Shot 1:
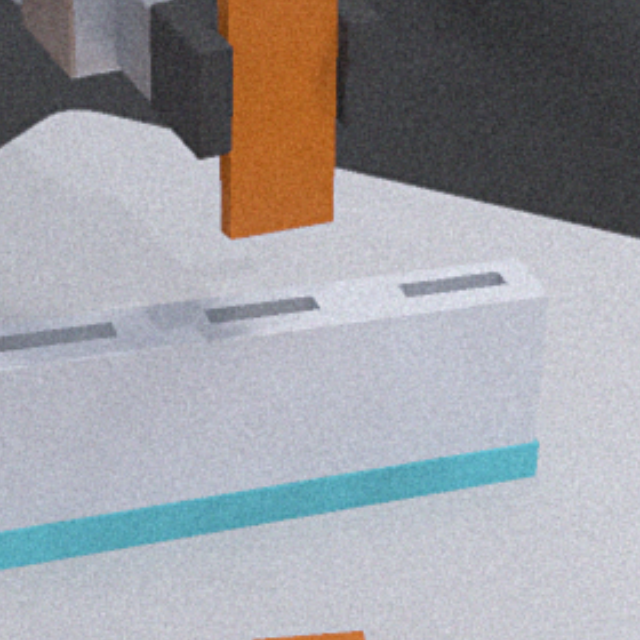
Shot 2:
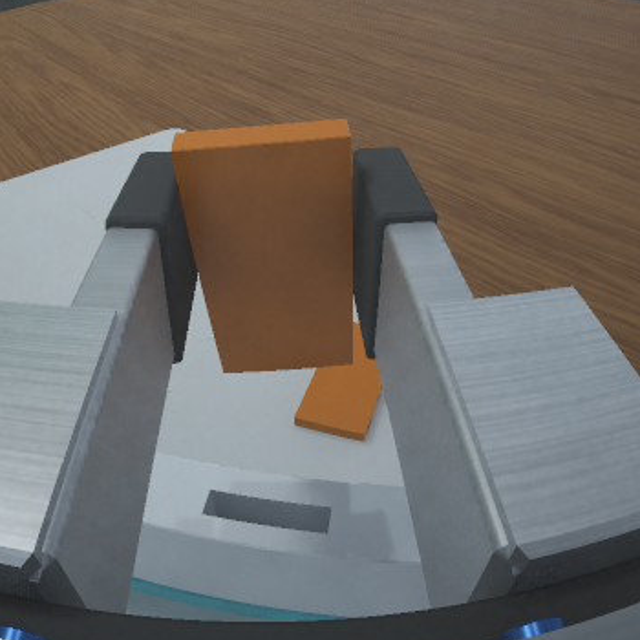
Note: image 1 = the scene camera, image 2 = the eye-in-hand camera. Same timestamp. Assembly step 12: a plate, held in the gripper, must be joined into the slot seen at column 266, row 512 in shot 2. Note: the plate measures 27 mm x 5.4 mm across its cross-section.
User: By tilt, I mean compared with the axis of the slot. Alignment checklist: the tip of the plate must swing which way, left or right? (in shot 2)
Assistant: left

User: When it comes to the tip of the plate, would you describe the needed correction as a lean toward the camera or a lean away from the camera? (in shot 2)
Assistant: Toward

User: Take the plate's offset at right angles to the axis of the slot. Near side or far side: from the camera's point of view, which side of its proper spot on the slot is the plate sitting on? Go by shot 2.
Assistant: Far side

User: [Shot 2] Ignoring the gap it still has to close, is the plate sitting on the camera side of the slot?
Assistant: No

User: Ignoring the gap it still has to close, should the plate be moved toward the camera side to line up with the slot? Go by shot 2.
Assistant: Yes

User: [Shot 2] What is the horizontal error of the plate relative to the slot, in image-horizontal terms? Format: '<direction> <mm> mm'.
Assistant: right 6.8 mm

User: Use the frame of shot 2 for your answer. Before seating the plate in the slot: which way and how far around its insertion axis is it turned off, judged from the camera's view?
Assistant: counterclockwise 12°
